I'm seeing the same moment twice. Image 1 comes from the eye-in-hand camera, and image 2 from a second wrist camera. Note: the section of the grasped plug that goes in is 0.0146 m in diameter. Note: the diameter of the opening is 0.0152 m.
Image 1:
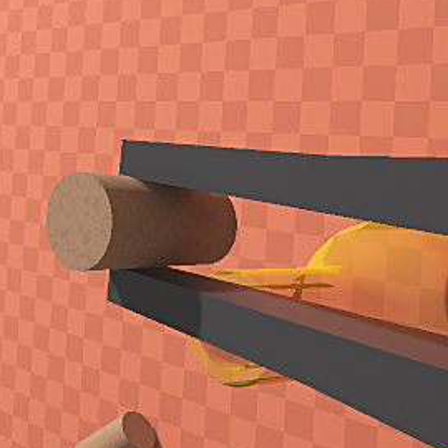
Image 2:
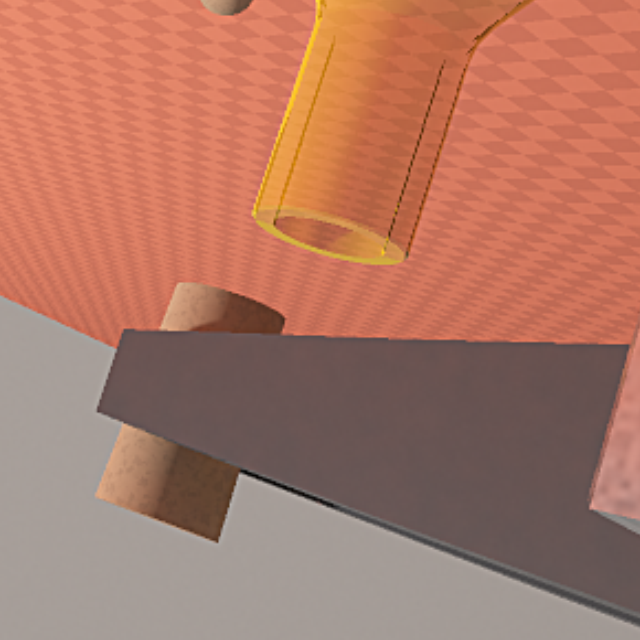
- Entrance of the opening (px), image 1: (228, 328)
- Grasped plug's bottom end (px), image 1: (205, 223)
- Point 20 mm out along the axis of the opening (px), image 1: (151, 333)
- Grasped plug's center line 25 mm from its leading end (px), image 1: (94, 221)
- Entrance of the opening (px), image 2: (327, 237)
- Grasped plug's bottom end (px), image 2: (230, 302)
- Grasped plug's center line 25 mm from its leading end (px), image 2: (164, 493)
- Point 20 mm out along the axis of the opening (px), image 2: (283, 373)
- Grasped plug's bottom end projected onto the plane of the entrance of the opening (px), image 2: (271, 180)
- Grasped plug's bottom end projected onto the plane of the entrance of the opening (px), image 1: (268, 224)

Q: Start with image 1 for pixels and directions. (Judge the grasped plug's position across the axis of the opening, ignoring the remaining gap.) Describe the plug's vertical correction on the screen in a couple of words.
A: Move it down

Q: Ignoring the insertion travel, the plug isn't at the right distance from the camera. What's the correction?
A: Move it farther from the camera.

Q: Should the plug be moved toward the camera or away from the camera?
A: away from the camera
